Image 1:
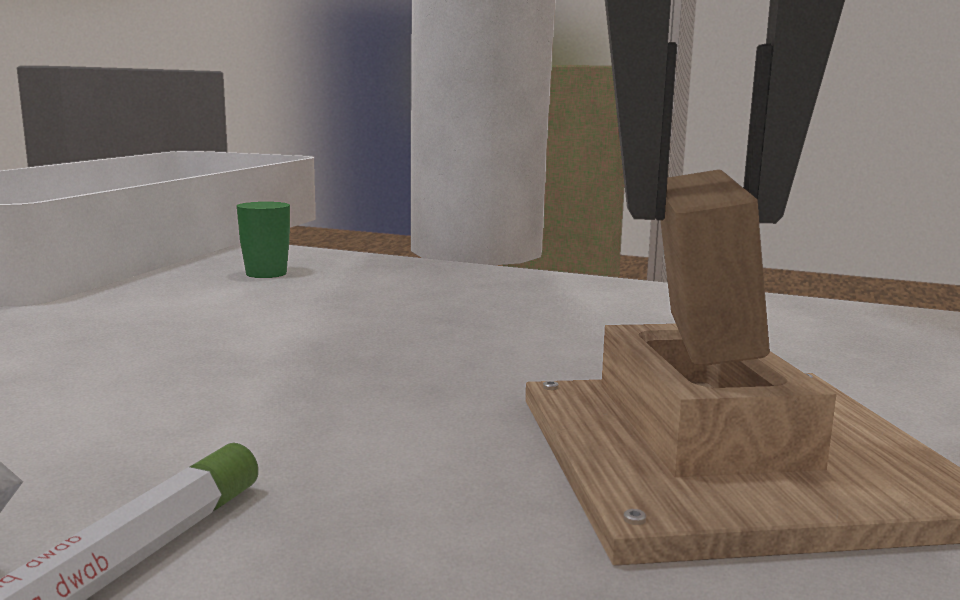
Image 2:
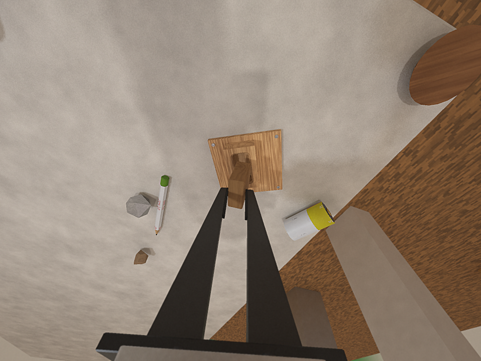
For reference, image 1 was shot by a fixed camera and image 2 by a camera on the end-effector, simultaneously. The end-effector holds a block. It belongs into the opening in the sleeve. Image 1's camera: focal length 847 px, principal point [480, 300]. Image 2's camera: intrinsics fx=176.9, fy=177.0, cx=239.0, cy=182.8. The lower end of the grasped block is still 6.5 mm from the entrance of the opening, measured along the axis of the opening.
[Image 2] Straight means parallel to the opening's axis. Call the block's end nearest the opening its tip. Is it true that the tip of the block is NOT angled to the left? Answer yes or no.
yes
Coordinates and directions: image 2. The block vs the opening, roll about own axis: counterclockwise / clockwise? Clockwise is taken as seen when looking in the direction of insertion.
Clockwise
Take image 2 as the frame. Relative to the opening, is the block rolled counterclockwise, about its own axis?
No
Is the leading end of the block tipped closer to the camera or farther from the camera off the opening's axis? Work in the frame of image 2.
Closer
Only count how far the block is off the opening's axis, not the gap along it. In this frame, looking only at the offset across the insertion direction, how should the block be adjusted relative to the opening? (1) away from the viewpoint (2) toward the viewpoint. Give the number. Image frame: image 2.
2
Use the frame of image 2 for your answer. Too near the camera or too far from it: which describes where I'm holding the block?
Too far from it.
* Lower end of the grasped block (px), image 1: [716, 333]
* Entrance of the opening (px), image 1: [706, 355]
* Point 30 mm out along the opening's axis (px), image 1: [718, 227]
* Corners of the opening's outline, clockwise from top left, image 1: [643, 332], [710, 331], [782, 382], [702, 385]
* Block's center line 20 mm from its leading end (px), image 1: [707, 248]
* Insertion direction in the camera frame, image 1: [-0.02, 0.97, 0.25]
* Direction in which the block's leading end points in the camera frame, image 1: [0.17, 0.94, 0.29]
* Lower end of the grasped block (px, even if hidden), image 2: [243, 175]
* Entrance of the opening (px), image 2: [242, 169]
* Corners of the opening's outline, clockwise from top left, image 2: [231, 155], [248, 153], [252, 182], [237, 183]
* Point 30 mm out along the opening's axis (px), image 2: [241, 185]
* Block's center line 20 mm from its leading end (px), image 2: [238, 186]
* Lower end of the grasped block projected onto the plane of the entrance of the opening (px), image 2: [243, 172]
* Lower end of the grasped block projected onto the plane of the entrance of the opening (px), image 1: [713, 360]
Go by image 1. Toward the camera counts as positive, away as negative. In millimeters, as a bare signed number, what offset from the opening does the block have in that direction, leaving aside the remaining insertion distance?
4
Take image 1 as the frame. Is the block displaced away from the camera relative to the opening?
No
